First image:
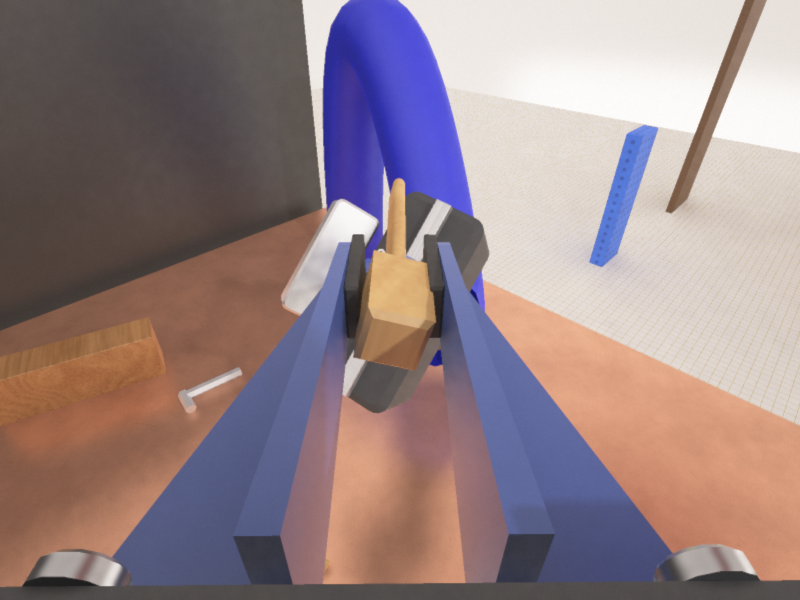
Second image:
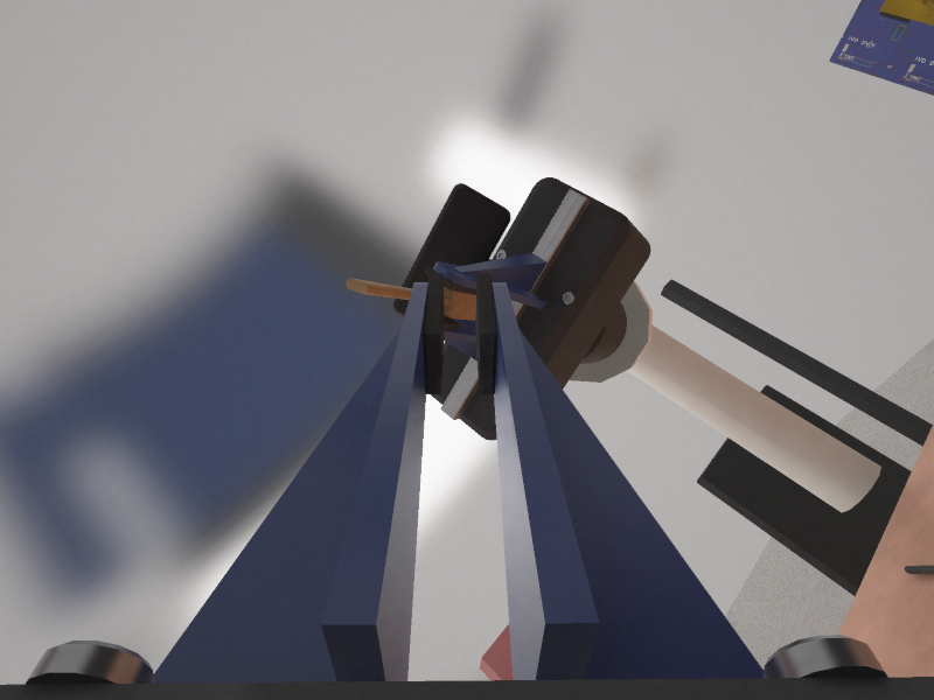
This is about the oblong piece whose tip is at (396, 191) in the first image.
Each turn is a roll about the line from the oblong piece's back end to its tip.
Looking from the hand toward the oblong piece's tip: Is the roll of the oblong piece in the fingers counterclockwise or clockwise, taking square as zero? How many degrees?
Clockwise, 15°
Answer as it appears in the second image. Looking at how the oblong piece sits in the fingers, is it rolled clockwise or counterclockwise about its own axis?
Counterclockwise
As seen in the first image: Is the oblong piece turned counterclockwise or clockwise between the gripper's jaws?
Clockwise
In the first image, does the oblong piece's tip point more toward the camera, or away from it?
Away
